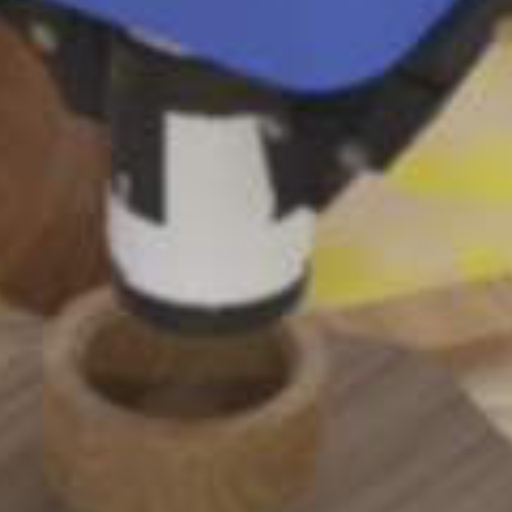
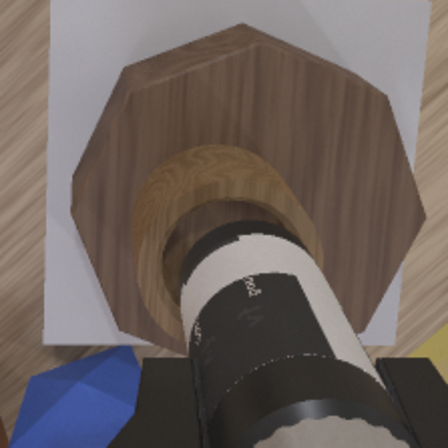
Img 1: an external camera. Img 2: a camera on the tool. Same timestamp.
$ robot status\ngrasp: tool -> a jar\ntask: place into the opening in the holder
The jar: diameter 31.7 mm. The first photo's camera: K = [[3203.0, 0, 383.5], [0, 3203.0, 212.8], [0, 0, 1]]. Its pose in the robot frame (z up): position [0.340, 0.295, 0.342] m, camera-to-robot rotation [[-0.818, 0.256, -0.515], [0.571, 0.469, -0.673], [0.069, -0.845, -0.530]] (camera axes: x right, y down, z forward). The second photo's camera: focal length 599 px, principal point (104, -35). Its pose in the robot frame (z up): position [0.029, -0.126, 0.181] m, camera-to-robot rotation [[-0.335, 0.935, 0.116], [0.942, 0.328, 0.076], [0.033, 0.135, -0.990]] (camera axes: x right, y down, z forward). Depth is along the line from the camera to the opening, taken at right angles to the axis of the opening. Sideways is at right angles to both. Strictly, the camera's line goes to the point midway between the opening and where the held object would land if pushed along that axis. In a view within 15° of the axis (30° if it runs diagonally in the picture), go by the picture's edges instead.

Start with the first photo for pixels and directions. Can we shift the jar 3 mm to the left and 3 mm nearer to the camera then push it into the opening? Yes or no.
Yes. It's already straight, so go ahead.

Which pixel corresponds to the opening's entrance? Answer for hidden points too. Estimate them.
(185, 352)

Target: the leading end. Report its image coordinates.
(209, 290)

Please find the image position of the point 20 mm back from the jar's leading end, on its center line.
(211, 183)

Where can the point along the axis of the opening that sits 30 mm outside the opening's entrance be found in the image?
(192, 195)

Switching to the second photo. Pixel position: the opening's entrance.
(230, 268)

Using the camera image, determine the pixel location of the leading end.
(245, 279)

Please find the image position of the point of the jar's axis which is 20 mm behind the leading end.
(269, 346)

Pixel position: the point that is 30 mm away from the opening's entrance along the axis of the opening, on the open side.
(267, 365)

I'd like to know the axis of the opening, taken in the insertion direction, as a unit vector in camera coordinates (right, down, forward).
[-0.03, -0.13, 0.99]

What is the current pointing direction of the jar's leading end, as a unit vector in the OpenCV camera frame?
[0.00, -0.13, 0.99]

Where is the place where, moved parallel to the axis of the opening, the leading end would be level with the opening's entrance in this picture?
(234, 252)

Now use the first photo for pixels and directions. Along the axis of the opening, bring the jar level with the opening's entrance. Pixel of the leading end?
(206, 343)

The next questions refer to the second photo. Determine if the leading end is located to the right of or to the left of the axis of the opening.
Right

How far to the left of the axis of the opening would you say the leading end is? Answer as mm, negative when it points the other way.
-2
